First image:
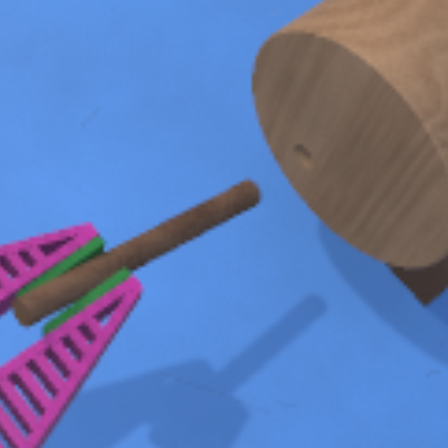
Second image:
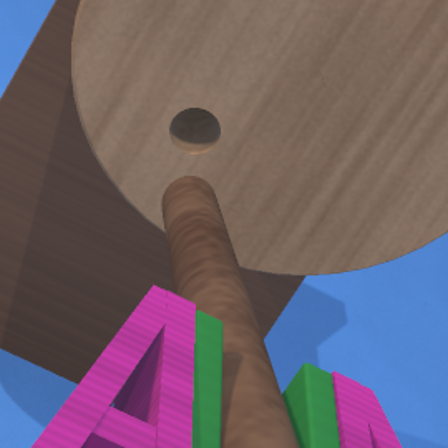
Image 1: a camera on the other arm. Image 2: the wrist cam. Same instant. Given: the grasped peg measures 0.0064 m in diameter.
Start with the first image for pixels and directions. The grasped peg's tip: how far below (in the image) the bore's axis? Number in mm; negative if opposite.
0
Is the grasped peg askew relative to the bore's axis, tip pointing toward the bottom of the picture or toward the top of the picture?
Down
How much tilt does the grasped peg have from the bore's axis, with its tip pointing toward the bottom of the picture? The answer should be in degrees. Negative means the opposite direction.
6
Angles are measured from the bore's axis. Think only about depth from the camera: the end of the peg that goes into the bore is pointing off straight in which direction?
Away from the camera
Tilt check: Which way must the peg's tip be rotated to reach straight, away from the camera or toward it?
The tip must be rotated 16° toward the camera.
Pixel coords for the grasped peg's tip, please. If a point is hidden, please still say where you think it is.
x=251, y=192
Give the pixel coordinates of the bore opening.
x=303, y=156
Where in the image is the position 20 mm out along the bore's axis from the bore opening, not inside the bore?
x=239, y=201
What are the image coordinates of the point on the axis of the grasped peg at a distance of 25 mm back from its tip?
x=174, y=233
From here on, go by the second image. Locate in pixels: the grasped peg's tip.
x=189, y=203
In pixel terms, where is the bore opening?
x=195, y=131
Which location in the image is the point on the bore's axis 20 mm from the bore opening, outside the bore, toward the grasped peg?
x=188, y=224
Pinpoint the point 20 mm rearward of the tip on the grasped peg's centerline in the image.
x=205, y=270
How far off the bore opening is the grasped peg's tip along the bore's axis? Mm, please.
16 mm
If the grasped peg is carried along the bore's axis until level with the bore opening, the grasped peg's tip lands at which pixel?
x=194, y=130
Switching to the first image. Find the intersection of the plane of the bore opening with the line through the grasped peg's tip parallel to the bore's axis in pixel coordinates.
x=303, y=155
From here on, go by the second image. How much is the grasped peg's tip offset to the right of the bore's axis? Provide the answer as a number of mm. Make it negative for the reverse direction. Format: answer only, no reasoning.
0
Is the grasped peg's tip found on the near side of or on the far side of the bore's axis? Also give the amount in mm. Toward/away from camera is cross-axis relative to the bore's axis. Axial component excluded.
0 mm
